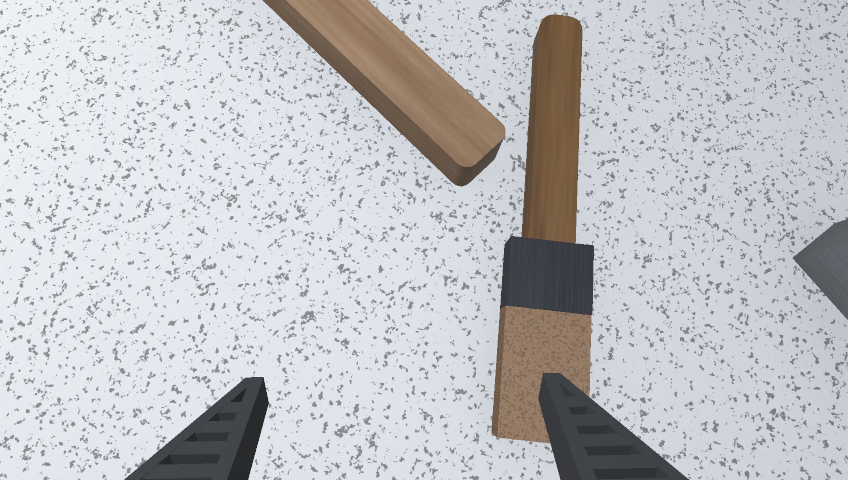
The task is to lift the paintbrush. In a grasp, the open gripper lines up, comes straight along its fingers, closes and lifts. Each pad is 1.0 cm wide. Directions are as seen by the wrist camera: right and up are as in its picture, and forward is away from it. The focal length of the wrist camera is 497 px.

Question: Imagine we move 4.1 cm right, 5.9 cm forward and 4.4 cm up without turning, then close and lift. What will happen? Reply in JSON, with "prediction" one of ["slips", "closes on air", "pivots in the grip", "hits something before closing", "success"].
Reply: {"prediction": "success"}

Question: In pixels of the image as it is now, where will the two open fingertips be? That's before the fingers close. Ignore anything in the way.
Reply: (424, 228) and (611, 227)

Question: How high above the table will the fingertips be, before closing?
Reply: 0.9 cm

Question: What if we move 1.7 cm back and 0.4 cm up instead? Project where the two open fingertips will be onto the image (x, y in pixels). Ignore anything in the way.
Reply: (241, 398) and (558, 392)

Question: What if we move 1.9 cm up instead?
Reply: (266, 316) and (540, 314)
